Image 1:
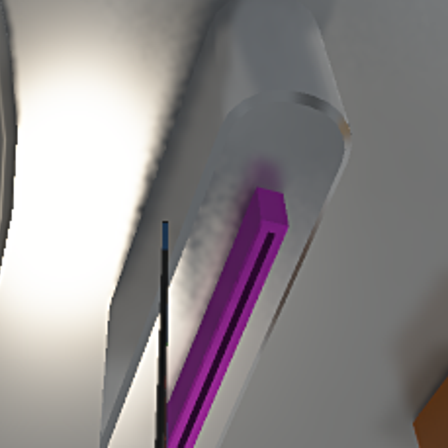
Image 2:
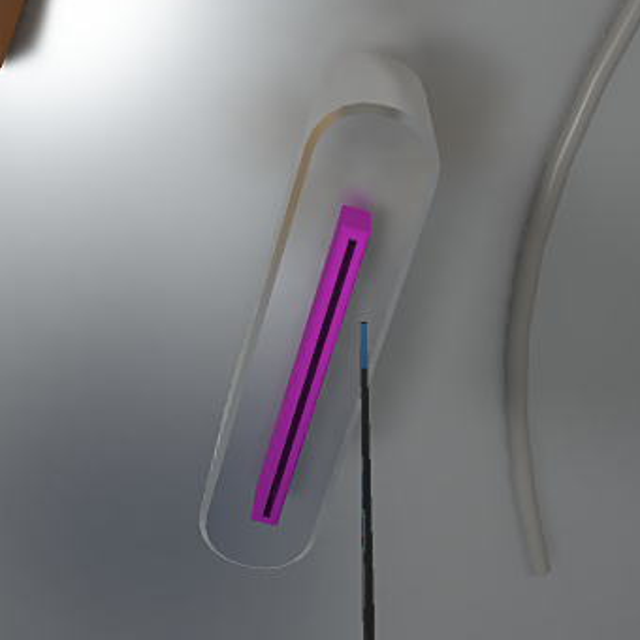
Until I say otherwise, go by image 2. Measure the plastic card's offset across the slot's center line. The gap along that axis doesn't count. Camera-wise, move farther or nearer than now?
Nearer
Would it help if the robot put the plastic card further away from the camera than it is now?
No
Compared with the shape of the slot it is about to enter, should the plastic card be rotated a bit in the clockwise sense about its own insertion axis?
Yes
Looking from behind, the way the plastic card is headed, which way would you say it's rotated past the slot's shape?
Counterclockwise.
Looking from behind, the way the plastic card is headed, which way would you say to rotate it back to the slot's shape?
Clockwise.
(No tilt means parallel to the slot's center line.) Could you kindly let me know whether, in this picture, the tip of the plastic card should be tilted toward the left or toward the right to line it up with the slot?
The tip should be tilted toward the right.
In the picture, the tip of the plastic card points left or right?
left
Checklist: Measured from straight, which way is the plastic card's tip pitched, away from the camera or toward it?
The tip is pitched 12.3° toward the camera.
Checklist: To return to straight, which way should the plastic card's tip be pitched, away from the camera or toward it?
The tip should be pitched 12.3° away from the camera.
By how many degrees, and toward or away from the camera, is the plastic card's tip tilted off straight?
12.3 degrees, toward the camera.
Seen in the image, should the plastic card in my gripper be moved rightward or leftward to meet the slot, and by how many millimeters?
Leftward, 9.7 mm
